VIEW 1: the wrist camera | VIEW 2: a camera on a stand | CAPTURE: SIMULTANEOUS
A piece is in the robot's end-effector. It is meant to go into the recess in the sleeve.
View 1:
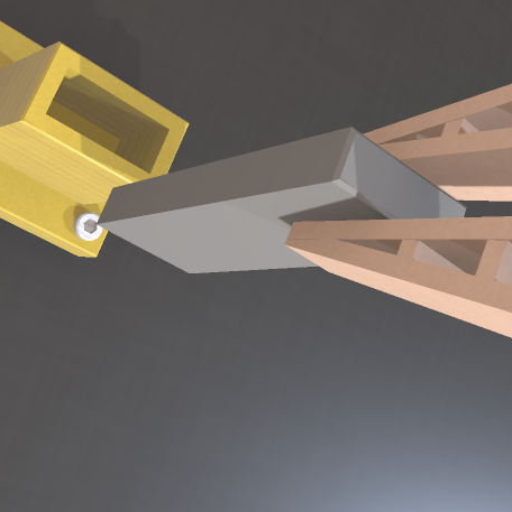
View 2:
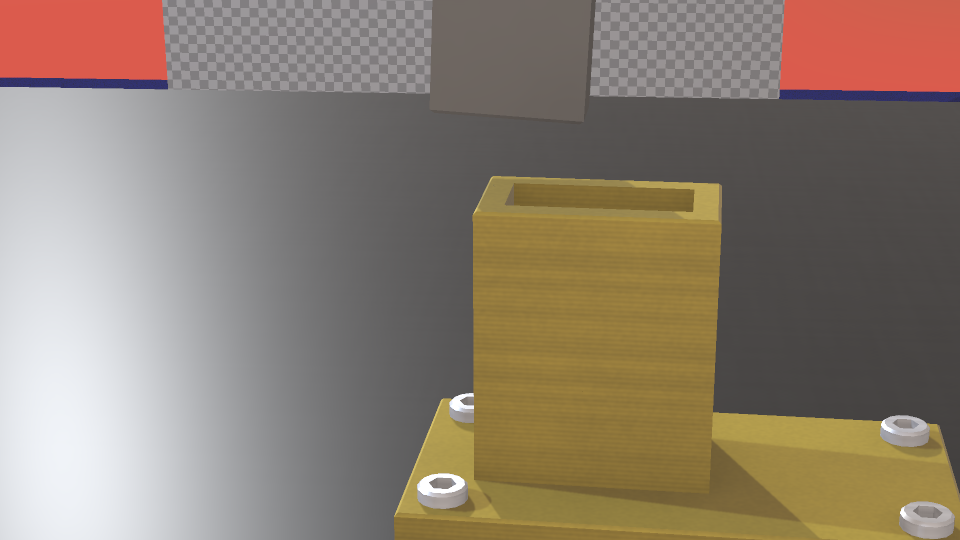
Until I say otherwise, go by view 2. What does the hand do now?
Tilt the piece's tail end 2.5° left and 2.4° farther from the camera, pivoting on its leading end. Move the piece 12.4 mm right and 18.5 mm closer to the camera. Then push it straight in.
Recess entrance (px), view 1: (110, 122)
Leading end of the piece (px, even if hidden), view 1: (150, 231)
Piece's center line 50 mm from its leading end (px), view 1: (300, 209)
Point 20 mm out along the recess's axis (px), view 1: (158, 109)
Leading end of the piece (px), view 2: (509, 112)
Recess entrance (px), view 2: (600, 197)
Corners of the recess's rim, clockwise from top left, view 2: (513, 183), (694, 189), (693, 212), (504, 205)
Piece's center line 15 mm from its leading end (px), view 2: (514, 6)
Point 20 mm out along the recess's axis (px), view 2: (604, 45)
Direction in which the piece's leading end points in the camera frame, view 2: [-0.04, 0.93, 0.37]
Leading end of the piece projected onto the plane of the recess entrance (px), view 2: (509, 159)
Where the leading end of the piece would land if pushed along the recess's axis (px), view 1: (134, 232)

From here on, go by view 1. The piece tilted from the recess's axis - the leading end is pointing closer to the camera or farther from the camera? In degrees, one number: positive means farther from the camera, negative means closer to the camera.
1.0

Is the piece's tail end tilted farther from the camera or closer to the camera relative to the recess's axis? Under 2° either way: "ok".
ok
